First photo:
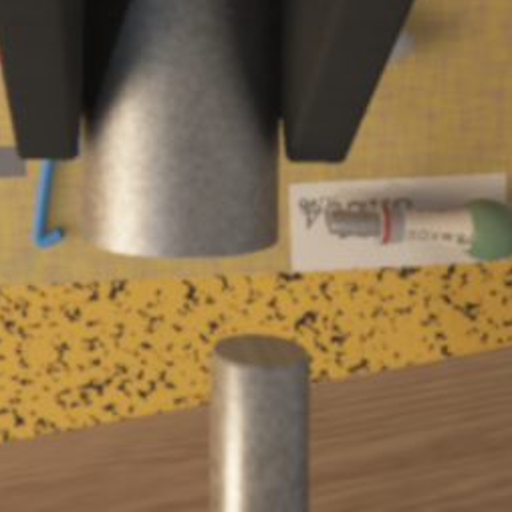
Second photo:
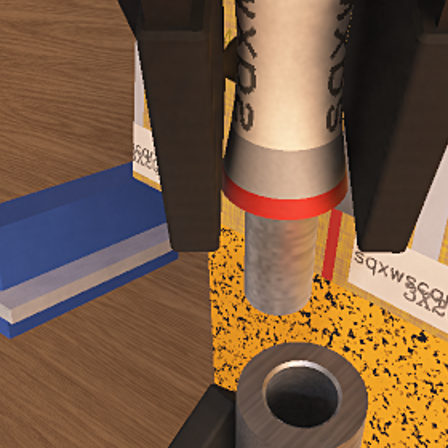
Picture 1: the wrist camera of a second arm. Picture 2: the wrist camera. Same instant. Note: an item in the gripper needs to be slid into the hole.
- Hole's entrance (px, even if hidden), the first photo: (178, 234)
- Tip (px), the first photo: (260, 349)
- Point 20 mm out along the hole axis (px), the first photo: (176, 451)
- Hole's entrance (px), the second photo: (302, 392)
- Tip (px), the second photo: (277, 291)
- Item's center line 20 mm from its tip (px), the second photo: (283, 176)
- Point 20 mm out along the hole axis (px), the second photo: (311, 290)
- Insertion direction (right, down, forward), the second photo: [-0.03, 0.84, 0.54]
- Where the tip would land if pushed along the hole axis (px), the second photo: (274, 347)
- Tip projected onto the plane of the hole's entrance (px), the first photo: (261, 228)
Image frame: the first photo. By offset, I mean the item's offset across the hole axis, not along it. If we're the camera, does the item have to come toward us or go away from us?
toward us
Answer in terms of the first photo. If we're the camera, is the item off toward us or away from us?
away from us
